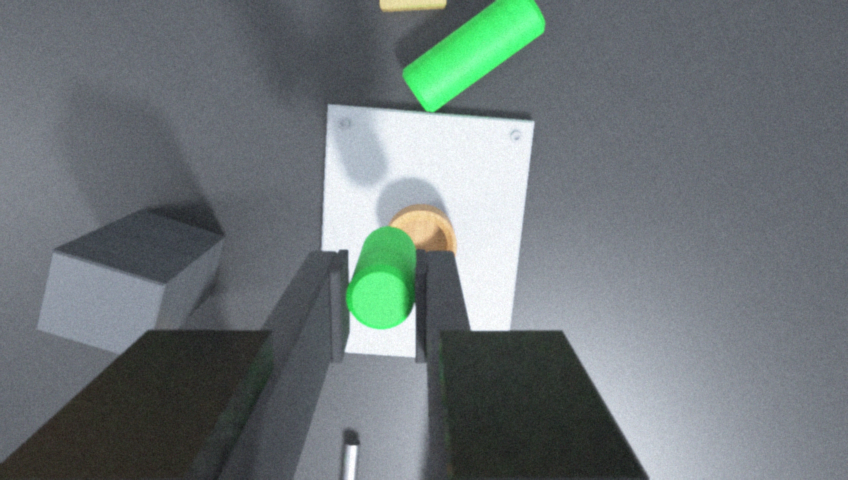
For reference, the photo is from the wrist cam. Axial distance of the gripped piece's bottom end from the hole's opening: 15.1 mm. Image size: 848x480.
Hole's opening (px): (420, 247)
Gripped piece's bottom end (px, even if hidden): (388, 251)
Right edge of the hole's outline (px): (447, 246)
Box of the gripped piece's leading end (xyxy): [366, 229, 410, 272]
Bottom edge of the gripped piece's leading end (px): (389, 272)
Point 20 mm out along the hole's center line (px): (421, 263)
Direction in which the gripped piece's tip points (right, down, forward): [-0.01, -0.23, 0.97]
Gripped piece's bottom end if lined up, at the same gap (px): (420, 259)
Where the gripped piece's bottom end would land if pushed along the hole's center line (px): (390, 239)
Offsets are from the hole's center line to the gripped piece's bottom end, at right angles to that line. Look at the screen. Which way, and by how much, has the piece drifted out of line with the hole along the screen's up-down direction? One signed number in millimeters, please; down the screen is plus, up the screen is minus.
-2 mm
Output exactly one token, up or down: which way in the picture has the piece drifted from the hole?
up
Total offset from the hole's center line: 10 mm
